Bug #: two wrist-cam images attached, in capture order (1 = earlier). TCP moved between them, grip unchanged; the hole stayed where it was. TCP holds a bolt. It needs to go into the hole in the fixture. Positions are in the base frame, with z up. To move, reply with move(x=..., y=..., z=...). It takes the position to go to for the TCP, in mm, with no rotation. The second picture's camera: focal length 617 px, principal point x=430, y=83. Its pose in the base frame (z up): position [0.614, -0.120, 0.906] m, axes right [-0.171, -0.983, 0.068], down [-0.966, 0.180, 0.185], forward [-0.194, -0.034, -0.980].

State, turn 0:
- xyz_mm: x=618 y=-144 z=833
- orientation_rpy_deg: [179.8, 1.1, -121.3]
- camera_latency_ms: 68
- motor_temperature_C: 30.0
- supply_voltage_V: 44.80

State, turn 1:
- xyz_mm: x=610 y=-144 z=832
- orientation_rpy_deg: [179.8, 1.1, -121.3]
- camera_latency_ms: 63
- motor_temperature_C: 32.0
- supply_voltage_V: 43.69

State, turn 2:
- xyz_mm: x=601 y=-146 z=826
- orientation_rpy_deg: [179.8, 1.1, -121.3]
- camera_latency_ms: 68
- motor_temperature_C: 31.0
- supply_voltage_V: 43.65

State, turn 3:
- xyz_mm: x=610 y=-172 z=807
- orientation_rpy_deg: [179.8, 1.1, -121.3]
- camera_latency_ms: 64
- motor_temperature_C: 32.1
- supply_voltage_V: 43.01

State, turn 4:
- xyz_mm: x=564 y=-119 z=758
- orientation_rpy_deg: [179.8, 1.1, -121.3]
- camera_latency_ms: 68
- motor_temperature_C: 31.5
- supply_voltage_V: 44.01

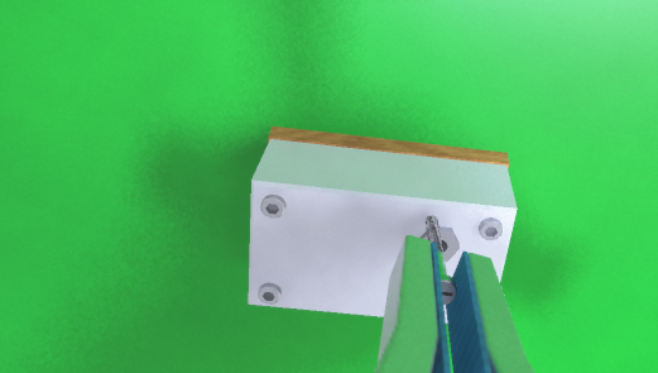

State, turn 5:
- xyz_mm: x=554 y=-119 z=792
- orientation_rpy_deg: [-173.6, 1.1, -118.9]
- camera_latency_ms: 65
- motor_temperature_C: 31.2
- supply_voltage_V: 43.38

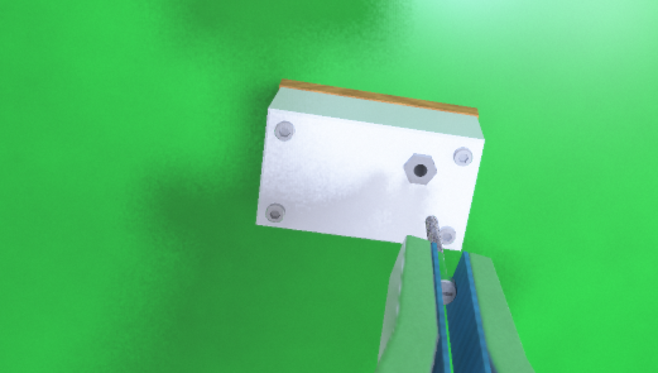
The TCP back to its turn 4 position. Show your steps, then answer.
Now at x=554 y=-119 z=792
Move by x=10 y=0 z=-34
x: 554 + 10 = 564
y: -119 + 0 = -119
z: 792 - 34 = 758
So: move(x=564, y=-119, z=758)
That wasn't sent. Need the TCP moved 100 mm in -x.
move(x=454, y=-119, z=792)
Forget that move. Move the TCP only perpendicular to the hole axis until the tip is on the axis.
move(x=551, y=-117, z=792)
